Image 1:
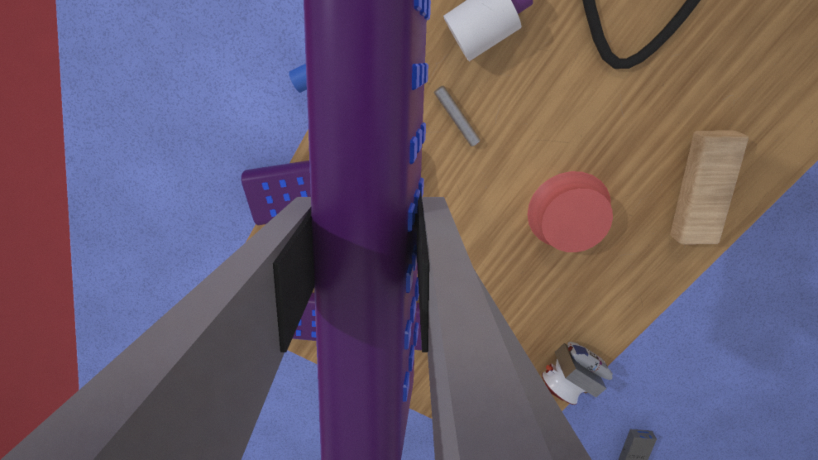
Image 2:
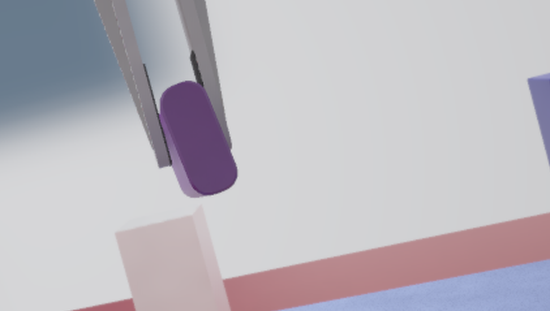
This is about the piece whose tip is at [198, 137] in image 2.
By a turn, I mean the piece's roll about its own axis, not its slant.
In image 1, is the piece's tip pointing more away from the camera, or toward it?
away
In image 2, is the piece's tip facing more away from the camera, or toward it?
toward
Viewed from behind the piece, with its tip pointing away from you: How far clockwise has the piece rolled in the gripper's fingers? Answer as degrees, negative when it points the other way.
6.5
